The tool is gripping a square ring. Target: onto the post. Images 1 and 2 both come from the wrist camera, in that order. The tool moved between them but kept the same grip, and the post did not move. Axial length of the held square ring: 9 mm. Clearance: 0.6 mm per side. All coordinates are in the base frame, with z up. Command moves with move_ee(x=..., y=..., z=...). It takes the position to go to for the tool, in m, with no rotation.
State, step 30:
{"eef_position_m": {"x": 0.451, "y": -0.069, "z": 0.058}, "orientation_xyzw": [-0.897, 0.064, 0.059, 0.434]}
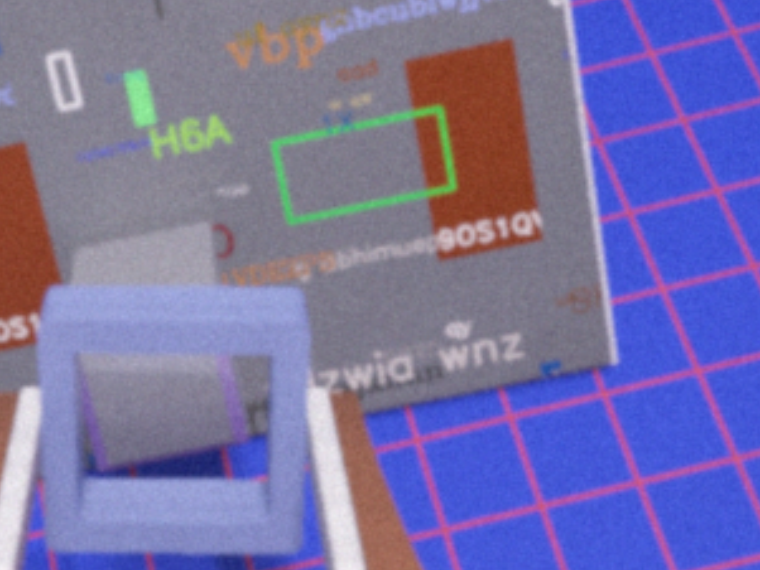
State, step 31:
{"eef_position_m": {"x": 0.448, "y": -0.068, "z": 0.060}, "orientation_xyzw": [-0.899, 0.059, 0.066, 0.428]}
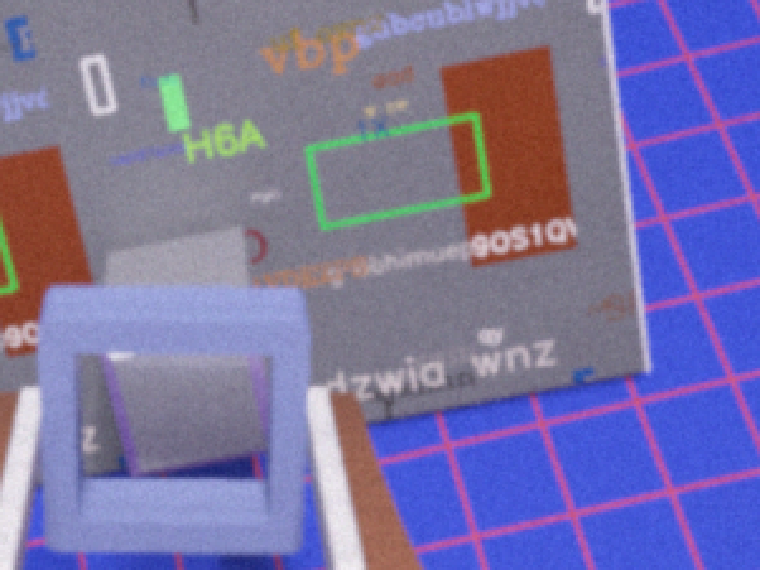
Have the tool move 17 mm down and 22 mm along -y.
move_ee(x=0.448, y=-0.090, z=0.043)
